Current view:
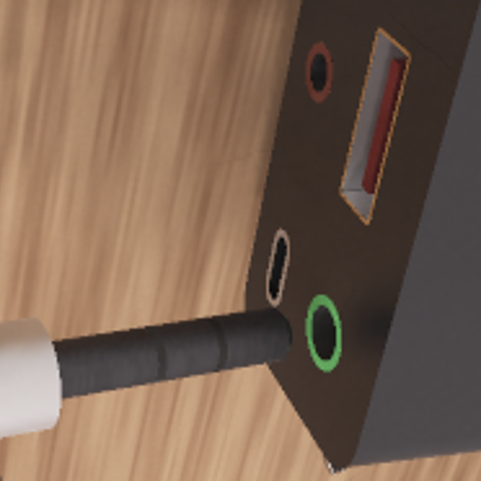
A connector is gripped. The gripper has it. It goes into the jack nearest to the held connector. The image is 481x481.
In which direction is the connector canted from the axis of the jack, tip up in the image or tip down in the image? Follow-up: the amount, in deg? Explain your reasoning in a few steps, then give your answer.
Tip at (282, 332)
30 mm back along its center line: (40, 373)
If it were straight, that would be at (30, 353)
The difference has a component of 19.7 px down in the image
At about 9.3 px/mm, that's 19.7 / 9.3 = 2.1 mm
Its tail end leans asin(2.1 / 30) = 4° that way, so its tip points up in the image
Answer: Up, 4 deg
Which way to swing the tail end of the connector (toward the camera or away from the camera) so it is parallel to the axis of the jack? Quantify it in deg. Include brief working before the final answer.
If it were straight, the connector would be seen about 66° from end-on
It's seen about 60° from end-on
Its tail end leans 66 - 60 = 6° toward the camera, so its tip points away from the camera
Answer: Away, 6 deg
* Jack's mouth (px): (323, 333)
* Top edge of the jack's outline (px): (321, 304)
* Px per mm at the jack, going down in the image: 8.6
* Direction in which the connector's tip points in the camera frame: [0.91, -0.13, 0.40]
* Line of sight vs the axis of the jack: 64 deg
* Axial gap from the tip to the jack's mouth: 5.0 mm
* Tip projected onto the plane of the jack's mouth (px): (321, 329)
